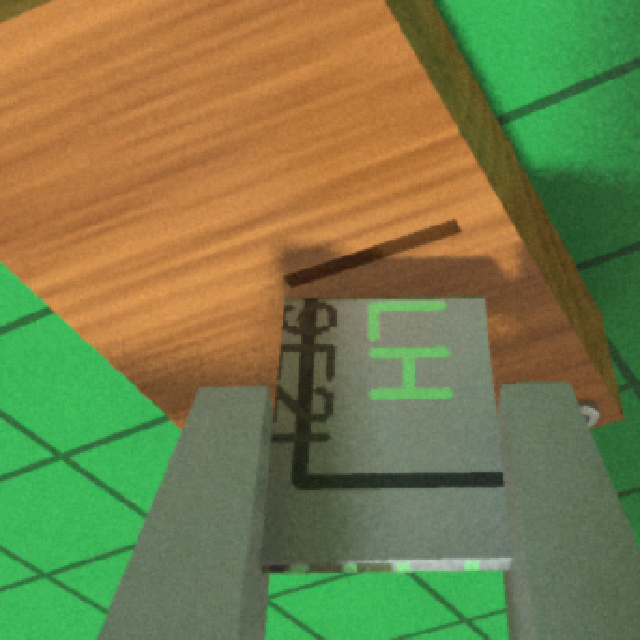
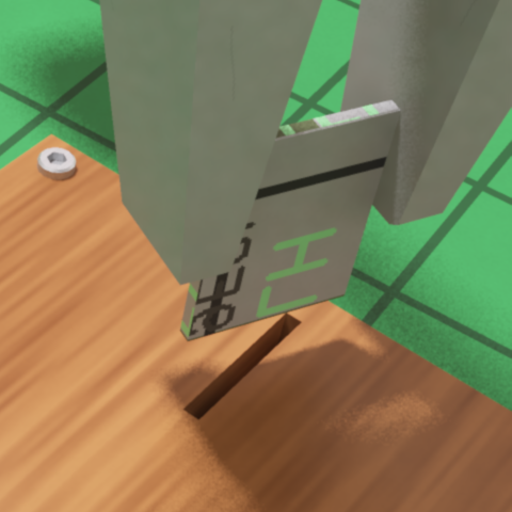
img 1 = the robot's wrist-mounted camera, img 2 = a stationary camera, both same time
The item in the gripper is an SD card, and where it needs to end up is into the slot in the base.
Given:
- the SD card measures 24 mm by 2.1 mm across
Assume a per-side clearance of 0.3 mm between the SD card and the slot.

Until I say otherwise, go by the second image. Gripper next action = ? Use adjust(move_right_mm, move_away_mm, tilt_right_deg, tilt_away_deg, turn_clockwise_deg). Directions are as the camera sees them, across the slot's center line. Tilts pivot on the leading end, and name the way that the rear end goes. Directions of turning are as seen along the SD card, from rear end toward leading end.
adjust(-0.8, -1.8, 0, 0, -25)
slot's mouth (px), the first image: [370, 254]
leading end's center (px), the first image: [384, 301]
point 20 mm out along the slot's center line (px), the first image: [369, 389]
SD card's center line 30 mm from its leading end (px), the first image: [386, 546]
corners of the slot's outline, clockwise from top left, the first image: [281, 276], [454, 218], [463, 231], [291, 288]
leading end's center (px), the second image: [263, 314]
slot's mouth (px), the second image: [244, 364]
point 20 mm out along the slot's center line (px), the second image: [271, 257]
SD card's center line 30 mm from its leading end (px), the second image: [308, 137]
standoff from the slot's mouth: 8.3 mm
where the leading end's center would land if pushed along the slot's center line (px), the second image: [252, 356]
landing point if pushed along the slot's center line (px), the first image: [384, 249]
